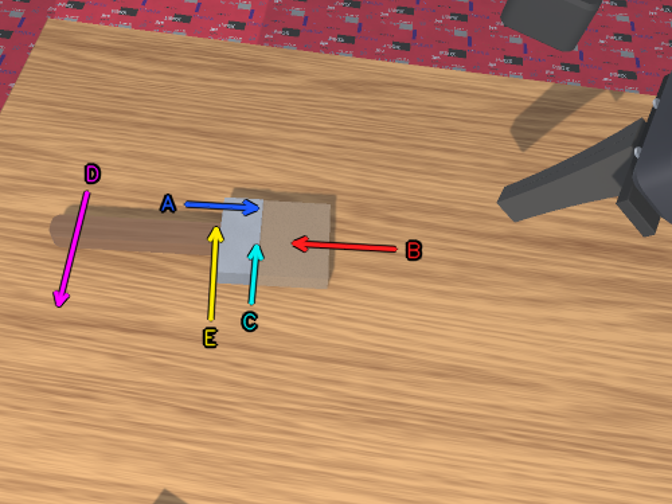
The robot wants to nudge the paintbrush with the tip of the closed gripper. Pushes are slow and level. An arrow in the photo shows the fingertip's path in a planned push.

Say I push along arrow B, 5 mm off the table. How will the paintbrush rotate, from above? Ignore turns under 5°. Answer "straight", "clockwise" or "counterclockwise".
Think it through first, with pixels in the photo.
The push goes from (394, 249) to (294, 243).
In the photo, it goes mostly left.
The center of mass is at (225, 239).
The push's line passes through the center of mass.
Pushing left, through the center of mass, slides it with almost no turn.
Answer: straight
